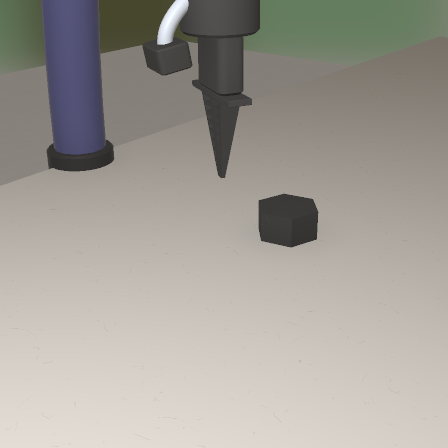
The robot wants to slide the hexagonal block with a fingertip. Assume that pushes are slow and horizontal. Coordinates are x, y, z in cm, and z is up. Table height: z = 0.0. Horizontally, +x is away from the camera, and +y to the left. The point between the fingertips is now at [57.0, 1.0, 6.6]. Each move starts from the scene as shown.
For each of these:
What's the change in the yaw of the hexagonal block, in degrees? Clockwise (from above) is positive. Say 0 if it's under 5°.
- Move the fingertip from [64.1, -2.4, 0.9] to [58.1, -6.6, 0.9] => 24
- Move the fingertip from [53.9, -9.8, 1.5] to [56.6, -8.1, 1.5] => -15
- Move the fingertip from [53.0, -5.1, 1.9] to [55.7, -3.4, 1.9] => 19
